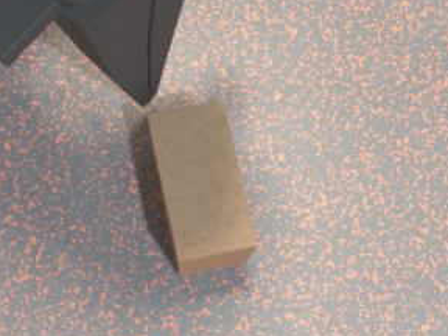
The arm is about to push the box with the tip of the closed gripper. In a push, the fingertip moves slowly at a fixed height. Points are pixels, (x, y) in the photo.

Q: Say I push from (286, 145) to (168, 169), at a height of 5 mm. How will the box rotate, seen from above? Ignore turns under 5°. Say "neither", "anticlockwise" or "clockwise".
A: anticlockwise
